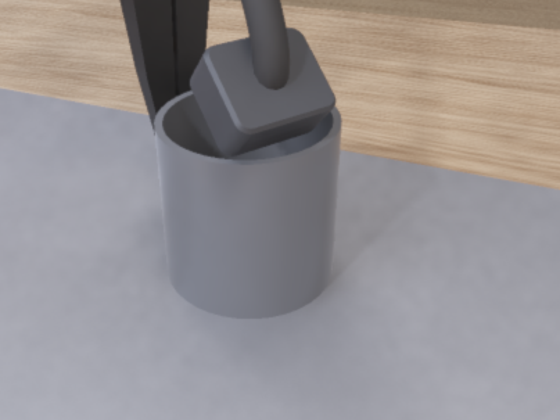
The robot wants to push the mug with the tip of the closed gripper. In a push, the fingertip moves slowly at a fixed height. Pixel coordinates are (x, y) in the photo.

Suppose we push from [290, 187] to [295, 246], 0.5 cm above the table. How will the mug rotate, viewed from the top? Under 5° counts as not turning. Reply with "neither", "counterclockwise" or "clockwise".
clockwise
